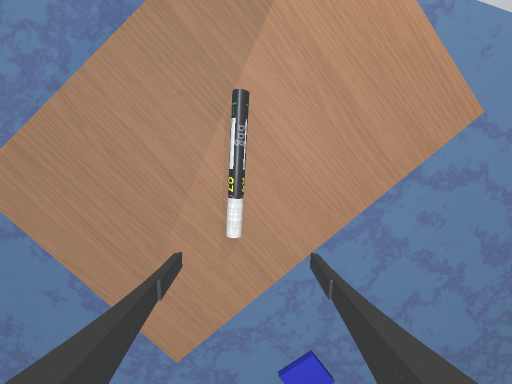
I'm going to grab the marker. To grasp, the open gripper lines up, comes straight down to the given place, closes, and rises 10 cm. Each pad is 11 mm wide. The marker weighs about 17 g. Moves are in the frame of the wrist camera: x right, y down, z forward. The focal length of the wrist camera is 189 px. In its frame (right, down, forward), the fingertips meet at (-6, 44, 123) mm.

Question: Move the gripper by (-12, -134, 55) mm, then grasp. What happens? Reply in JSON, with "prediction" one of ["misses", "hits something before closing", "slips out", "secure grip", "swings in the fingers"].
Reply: {"prediction": "secure grip"}

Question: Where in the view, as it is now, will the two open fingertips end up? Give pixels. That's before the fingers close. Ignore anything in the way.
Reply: (192, 95) and (281, 98)

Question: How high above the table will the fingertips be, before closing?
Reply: 7 mm
